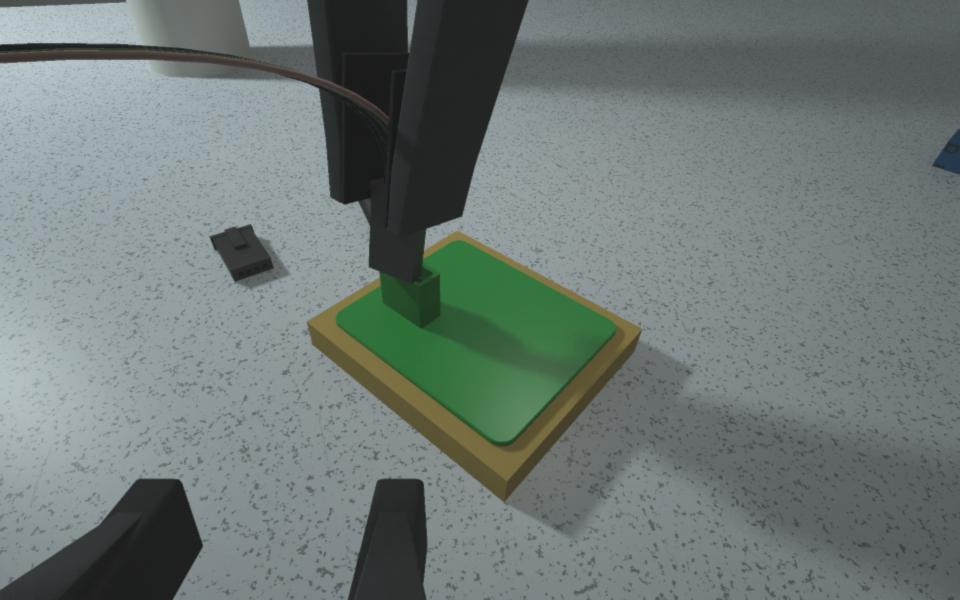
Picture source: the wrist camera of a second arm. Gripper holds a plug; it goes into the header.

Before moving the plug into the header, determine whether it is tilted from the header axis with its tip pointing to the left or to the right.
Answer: Left
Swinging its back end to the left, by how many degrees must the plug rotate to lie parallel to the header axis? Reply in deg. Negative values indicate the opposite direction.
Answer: 8
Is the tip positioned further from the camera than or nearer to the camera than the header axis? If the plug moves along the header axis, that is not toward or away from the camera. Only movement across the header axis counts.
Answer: Nearer
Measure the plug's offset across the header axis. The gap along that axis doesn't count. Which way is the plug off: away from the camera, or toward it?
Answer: toward
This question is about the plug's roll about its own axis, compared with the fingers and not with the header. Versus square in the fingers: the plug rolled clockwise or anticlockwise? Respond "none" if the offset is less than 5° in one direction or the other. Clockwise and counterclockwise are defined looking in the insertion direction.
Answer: Anticlockwise
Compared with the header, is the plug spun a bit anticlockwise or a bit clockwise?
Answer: anticlockwise
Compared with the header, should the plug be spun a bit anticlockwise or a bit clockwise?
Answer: clockwise
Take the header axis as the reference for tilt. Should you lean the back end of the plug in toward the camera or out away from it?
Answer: toward
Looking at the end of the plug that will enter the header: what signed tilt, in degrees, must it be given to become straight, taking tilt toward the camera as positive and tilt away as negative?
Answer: -7°
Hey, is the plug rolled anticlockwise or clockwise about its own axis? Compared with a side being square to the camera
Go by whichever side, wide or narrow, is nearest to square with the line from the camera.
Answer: Clockwise
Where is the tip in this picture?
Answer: (394, 272)
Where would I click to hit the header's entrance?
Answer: (408, 267)
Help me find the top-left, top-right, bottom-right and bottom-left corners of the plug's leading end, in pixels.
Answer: (368, 267), (378, 260), (421, 277), (411, 285)
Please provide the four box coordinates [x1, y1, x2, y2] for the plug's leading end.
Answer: [368, 260, 421, 285]
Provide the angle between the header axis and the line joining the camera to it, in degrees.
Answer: 52°
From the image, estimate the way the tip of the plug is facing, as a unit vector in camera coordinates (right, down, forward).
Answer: [-0.15, 0.83, 0.54]
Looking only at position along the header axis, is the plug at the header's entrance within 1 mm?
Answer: Yes
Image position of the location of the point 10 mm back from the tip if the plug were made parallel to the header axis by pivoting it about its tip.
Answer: (392, 245)
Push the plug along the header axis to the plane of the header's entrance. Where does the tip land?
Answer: (395, 274)
